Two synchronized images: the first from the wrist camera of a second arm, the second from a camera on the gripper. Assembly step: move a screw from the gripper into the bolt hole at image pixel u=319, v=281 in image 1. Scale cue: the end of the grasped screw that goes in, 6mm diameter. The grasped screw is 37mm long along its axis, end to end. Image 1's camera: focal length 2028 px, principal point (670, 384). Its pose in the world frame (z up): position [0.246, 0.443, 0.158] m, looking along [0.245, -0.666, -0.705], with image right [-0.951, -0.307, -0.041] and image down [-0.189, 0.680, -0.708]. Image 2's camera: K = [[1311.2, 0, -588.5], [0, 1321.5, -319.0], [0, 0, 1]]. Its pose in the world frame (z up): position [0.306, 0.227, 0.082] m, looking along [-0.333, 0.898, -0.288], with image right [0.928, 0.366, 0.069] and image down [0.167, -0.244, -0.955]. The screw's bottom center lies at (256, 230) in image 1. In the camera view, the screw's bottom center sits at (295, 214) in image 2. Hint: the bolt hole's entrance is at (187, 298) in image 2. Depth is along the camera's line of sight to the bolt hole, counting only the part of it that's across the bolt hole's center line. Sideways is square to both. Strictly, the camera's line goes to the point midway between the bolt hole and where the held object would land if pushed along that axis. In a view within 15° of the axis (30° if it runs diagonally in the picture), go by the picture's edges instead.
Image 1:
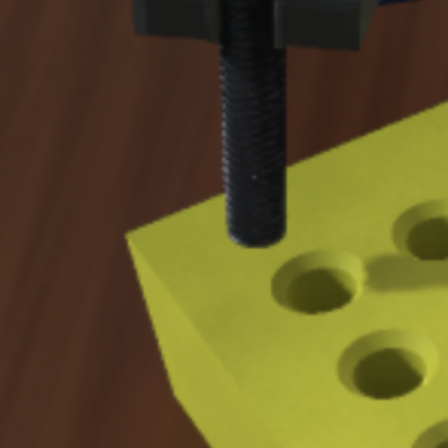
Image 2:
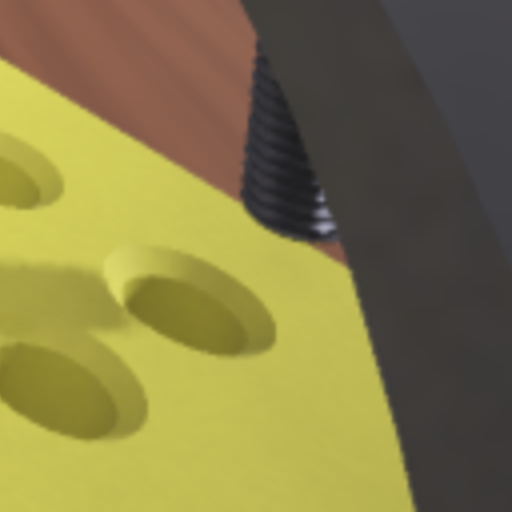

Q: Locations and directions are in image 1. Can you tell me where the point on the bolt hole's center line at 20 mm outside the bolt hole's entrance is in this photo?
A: (284, 122)

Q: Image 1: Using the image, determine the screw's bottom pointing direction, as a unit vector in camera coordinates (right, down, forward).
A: [-0.12, 0.71, 0.69]

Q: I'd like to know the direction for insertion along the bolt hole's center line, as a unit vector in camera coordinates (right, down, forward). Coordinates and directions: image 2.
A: [-0.07, 0.96, 0.29]

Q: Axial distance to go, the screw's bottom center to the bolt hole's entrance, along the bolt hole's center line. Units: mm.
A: 6.9 mm

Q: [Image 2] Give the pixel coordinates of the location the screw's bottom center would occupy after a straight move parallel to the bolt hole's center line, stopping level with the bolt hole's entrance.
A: (266, 305)

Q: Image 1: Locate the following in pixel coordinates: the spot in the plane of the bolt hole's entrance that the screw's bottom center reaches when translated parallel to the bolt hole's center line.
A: (269, 283)

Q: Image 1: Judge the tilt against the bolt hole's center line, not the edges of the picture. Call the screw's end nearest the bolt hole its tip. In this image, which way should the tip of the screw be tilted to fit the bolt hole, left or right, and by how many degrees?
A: Right, 9.4 degrees

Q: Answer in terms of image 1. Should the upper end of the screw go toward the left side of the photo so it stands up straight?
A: Yes

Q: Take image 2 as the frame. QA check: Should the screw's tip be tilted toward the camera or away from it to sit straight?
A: The tip should be tilted 6.2° toward the camera.

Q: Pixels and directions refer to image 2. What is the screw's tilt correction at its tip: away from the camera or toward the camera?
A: The tip needs 6.2° toward the camera.
